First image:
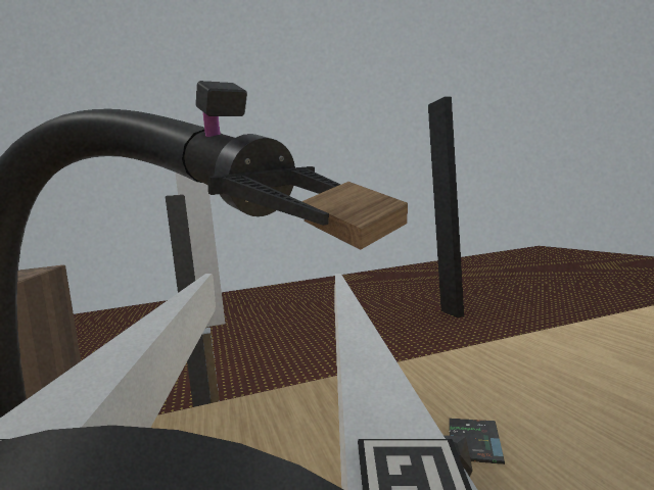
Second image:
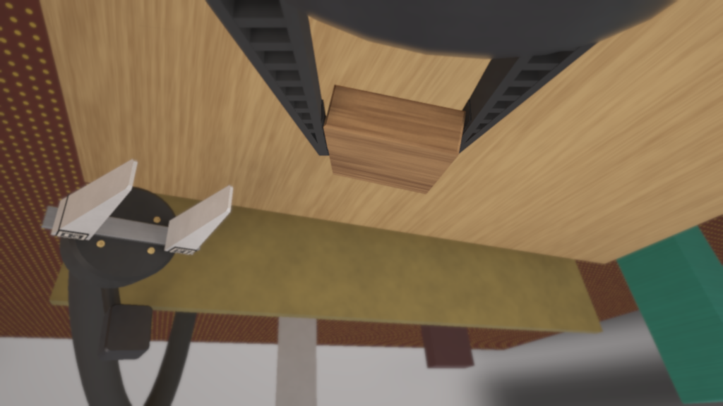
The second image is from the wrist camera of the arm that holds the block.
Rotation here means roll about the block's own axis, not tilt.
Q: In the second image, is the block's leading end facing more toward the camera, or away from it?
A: away

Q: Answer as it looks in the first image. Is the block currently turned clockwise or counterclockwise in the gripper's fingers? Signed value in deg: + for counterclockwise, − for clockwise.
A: 12.5
